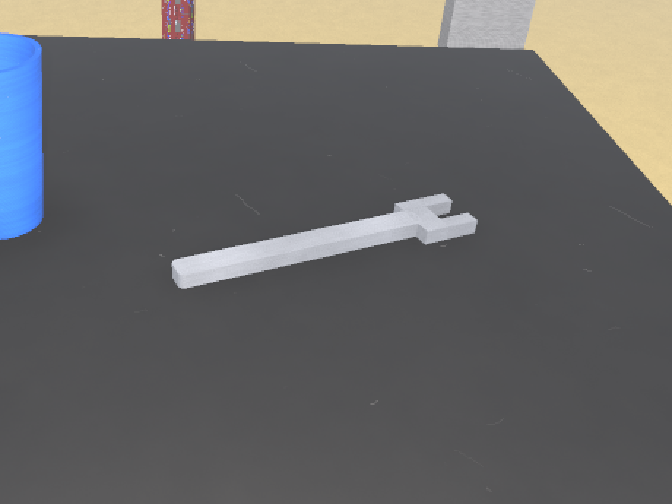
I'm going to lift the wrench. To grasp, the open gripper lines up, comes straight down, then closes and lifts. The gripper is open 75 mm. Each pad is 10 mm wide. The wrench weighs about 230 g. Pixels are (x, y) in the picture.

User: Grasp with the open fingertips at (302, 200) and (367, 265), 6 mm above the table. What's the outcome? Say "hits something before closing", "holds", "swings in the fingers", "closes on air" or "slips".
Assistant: holds
